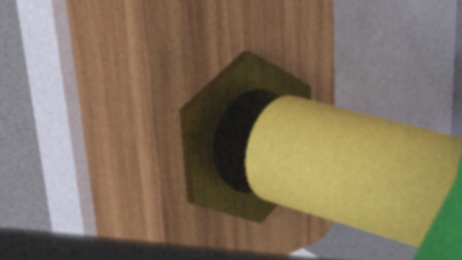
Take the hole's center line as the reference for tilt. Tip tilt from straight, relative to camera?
9.3° toward the camera.
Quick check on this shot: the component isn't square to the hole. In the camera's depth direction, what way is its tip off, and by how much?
Toward the camera, 9.3°
